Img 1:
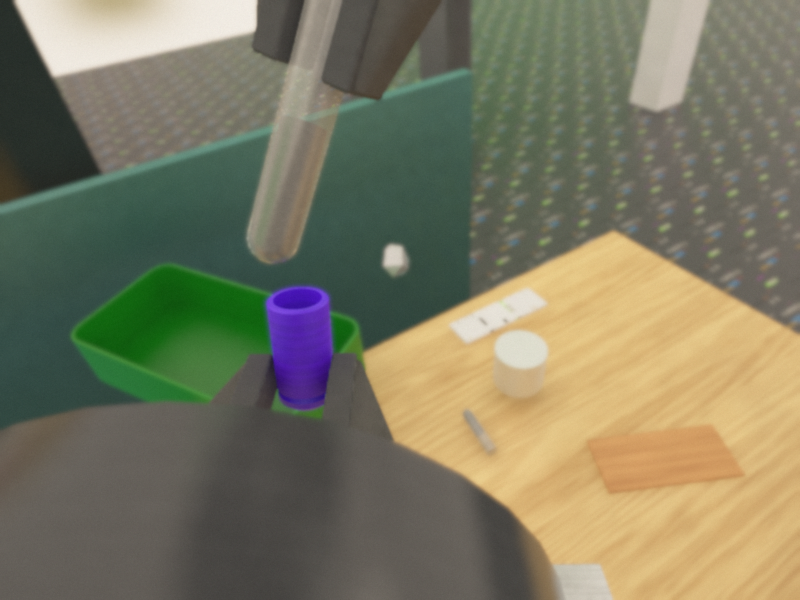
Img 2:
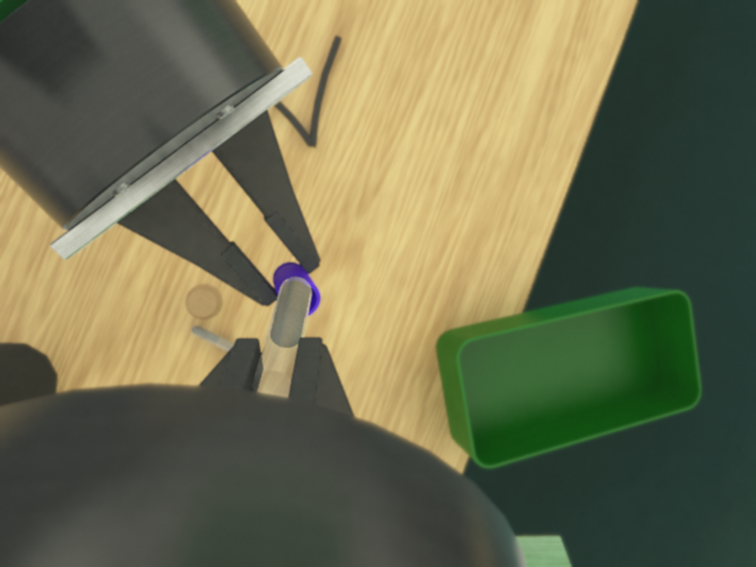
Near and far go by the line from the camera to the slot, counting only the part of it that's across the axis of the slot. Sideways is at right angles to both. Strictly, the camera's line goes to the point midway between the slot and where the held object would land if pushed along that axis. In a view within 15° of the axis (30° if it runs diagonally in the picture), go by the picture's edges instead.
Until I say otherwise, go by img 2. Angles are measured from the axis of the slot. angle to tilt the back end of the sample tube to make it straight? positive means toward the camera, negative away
+4.0°

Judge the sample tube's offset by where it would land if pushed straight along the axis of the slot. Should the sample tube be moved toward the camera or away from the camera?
away from the camera

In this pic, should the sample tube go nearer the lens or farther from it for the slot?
Farther

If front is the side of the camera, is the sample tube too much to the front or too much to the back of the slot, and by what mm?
Too much to the front, 9 mm.

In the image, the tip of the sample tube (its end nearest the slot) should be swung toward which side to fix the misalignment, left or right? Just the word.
left
